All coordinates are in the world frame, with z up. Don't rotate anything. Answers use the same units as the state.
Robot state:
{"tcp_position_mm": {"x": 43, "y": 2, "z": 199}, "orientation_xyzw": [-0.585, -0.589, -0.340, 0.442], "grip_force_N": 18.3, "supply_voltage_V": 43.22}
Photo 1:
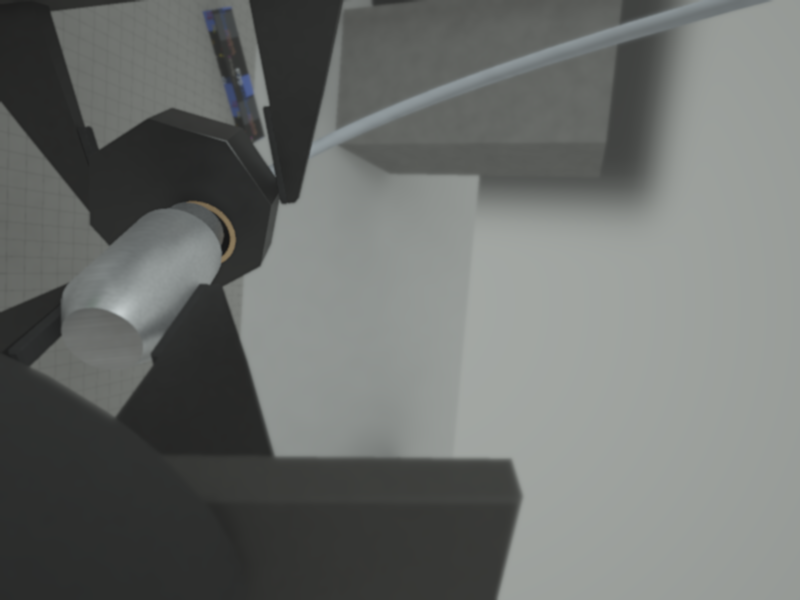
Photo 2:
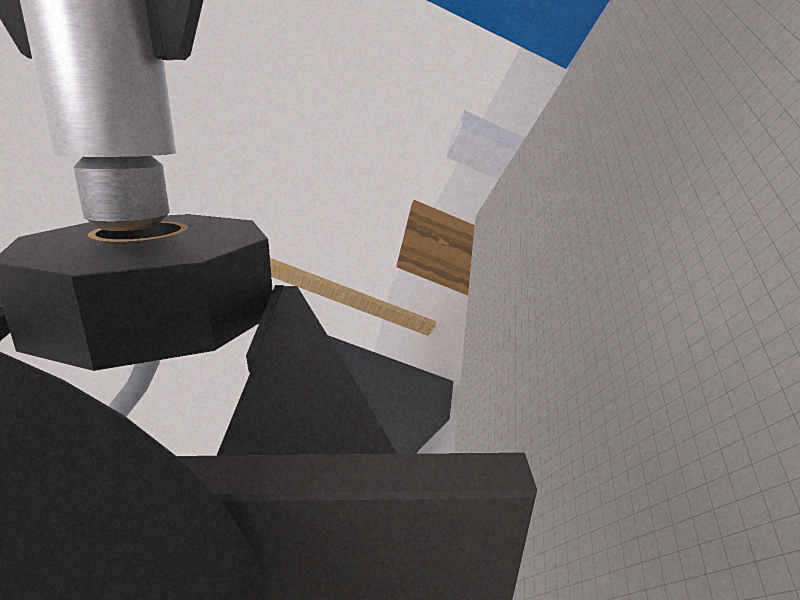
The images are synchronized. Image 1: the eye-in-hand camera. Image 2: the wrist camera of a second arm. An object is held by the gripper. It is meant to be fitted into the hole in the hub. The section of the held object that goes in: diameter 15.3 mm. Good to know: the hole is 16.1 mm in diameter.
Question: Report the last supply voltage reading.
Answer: 43.22 V
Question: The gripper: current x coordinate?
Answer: 43 mm
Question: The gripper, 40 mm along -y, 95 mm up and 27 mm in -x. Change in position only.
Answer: {"x": -27, "y": -40, "z": 95}
